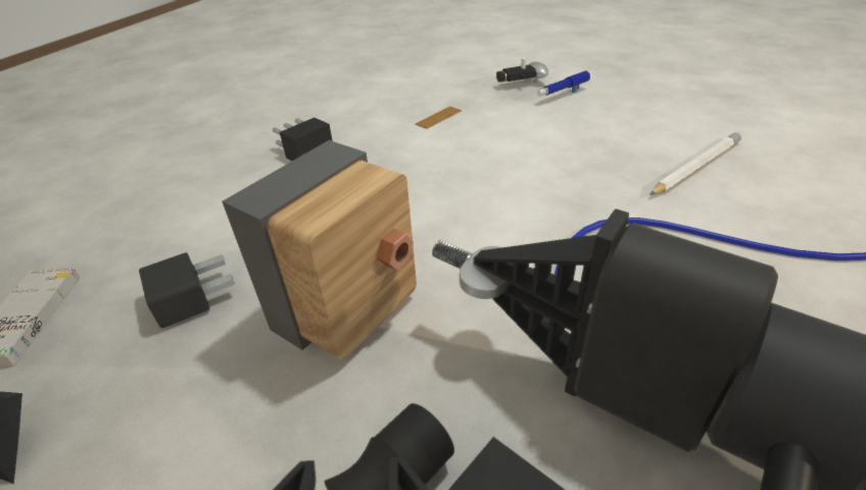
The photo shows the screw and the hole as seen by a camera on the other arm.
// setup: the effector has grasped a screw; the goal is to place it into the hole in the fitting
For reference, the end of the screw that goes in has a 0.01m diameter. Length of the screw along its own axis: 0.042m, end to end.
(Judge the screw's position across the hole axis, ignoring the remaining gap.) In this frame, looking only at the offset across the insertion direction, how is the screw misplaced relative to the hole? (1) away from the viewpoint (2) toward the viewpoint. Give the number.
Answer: 1
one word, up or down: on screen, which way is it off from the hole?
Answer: up
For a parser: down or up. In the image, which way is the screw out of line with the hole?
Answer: up
